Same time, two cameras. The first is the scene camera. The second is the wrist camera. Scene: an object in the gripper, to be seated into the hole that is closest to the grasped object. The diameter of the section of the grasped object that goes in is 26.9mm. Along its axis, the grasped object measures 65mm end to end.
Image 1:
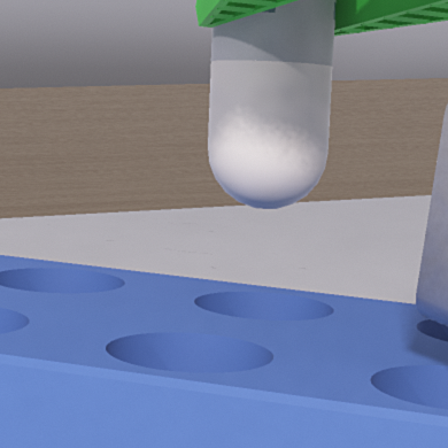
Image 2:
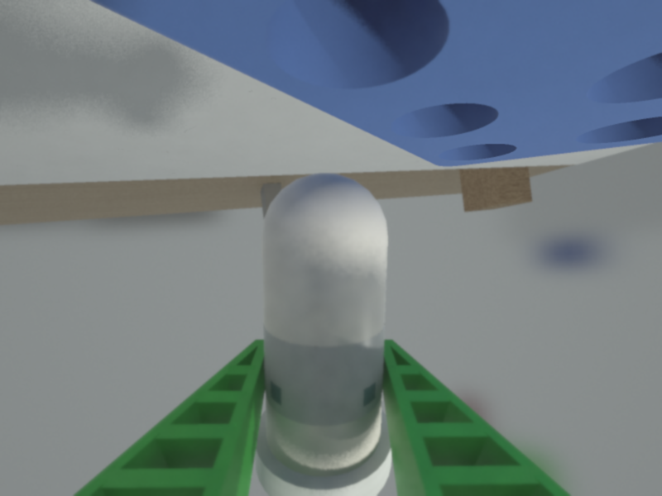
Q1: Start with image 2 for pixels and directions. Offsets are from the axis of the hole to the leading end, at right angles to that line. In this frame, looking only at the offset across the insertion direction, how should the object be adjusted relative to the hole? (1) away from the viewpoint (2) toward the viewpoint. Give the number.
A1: 2

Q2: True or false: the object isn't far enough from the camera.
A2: False

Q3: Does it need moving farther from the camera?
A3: No.

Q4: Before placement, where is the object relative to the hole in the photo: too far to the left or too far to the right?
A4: It's too far to the left.

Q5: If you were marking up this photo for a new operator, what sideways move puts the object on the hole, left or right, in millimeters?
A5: Right, 5.8 mm

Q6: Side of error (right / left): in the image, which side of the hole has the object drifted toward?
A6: Left

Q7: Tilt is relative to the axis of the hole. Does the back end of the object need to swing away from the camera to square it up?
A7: No
